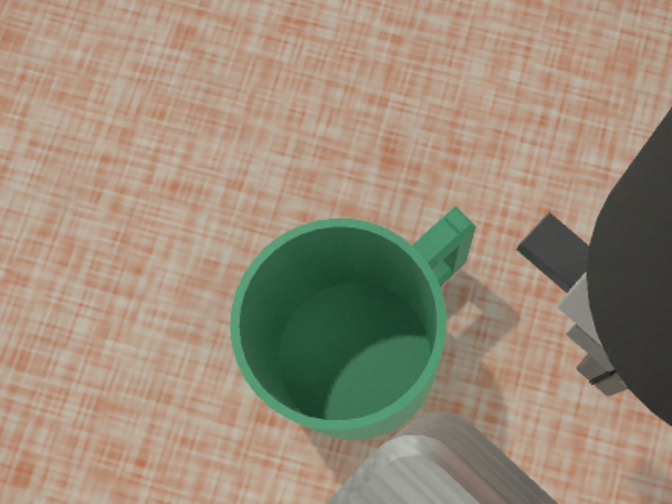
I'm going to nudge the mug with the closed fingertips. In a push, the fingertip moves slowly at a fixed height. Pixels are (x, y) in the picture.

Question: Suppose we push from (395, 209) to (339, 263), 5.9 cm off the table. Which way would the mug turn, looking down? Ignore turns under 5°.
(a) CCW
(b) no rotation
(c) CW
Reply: a
